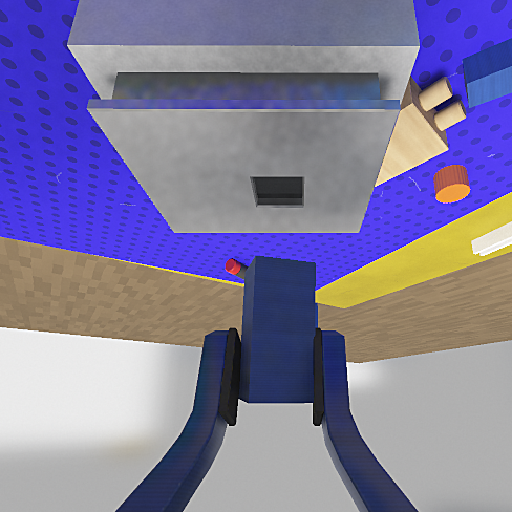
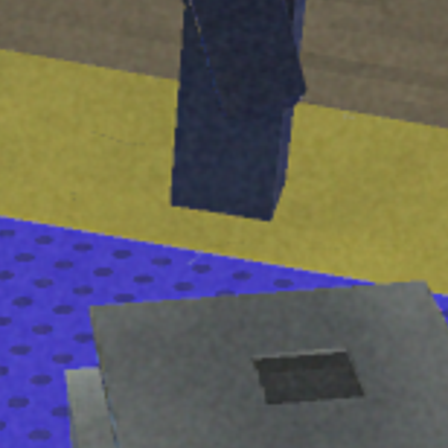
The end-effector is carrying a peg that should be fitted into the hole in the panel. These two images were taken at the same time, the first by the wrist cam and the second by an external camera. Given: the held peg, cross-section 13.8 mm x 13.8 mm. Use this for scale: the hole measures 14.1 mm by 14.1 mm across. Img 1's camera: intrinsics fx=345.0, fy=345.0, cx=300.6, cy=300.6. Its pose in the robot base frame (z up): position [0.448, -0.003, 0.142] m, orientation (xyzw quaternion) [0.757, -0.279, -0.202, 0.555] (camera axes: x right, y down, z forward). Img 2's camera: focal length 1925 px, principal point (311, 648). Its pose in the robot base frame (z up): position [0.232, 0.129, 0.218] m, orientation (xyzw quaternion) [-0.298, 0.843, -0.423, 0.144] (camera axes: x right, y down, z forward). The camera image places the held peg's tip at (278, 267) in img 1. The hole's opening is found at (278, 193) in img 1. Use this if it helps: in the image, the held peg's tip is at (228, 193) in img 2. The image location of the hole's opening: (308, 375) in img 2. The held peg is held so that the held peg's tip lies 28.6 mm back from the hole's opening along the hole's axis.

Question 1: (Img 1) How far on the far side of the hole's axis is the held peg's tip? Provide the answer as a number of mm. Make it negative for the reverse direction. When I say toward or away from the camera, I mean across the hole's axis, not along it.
-11.2

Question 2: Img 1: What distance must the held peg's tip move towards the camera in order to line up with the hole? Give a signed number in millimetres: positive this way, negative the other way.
-11.2

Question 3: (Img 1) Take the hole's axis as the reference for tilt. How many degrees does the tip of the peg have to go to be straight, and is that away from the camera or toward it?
6°, away from the camera

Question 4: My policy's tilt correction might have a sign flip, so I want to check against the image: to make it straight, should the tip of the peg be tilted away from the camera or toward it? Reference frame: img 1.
The tip should be tilted away from the camera.

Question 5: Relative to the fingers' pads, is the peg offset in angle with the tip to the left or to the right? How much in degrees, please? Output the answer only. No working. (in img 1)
1° right

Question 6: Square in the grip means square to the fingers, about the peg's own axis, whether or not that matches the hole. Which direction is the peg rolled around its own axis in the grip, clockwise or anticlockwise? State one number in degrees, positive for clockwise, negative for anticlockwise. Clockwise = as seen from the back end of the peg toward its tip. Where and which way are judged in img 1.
18

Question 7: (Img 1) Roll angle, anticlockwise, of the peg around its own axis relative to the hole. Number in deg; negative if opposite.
-18

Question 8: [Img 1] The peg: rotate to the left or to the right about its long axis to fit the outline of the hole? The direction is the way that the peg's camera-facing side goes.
left

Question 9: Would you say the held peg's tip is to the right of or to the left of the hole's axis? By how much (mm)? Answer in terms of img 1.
0.3 mm right

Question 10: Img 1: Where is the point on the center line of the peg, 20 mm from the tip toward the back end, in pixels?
(275, 351)

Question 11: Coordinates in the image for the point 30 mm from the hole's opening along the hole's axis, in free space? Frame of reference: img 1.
(276, 289)

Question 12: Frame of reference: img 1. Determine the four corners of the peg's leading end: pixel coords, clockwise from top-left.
(255, 255), (315, 262), (297, 277), (244, 272)

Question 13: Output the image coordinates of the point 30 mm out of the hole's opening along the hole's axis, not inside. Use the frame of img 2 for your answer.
(310, 180)

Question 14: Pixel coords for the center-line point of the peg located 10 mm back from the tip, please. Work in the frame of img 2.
(235, 123)

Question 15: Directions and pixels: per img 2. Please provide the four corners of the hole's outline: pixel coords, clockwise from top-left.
(253, 356), (346, 348), (365, 394), (269, 403)

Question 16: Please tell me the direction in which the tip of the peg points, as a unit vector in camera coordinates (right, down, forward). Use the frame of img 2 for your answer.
[-0.11, 0.79, 0.60]

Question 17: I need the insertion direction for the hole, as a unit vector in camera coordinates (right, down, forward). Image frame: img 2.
[-0.01, 0.80, 0.60]

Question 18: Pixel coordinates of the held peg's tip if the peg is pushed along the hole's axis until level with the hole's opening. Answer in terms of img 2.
(231, 378)

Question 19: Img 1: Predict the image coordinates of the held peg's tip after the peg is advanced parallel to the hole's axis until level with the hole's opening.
(280, 167)
